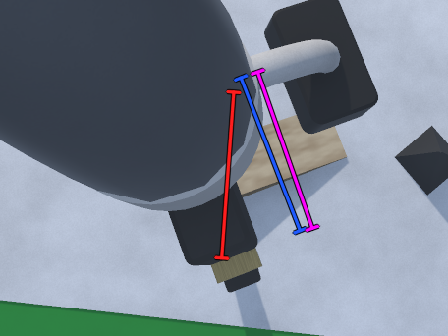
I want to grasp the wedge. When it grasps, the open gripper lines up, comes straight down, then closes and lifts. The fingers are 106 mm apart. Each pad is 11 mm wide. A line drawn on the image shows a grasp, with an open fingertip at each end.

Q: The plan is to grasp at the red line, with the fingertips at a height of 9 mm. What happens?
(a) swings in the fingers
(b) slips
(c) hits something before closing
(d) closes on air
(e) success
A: b
